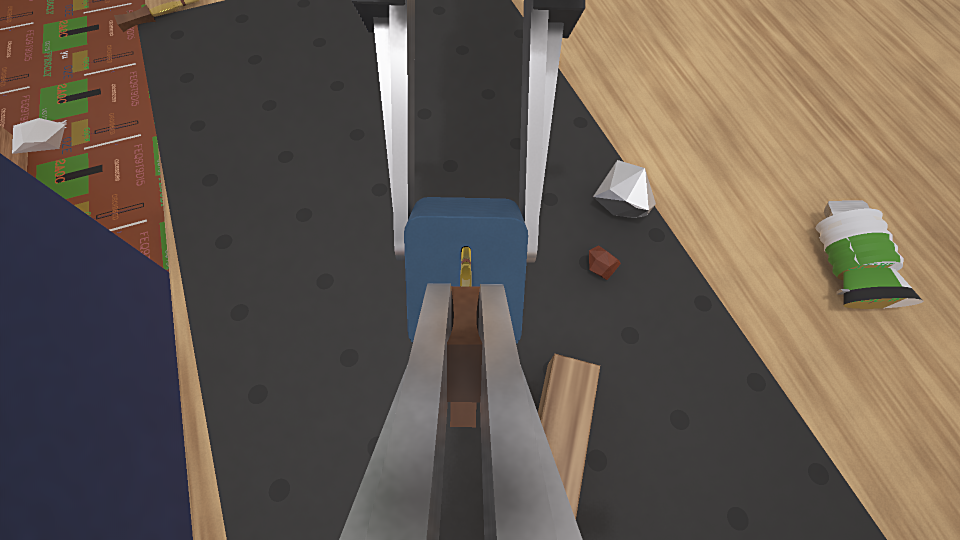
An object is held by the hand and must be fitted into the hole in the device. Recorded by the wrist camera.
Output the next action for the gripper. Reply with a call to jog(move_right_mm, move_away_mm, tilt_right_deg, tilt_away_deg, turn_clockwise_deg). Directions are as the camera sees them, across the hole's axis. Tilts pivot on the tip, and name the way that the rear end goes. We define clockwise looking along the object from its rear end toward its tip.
jog(-0.1, 3.1, 0, 0, 0)
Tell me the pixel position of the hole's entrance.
(465, 254)
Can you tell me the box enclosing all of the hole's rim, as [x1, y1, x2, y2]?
[460, 245, 470, 263]
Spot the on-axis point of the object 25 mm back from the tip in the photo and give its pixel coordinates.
(465, 289)
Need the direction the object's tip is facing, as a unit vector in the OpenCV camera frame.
[-0.02, -0.39, 0.92]
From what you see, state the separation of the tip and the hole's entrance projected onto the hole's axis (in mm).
8.4
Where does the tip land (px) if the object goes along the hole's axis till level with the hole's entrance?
(466, 246)
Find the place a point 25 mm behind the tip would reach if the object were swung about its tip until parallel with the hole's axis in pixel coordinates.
(465, 289)
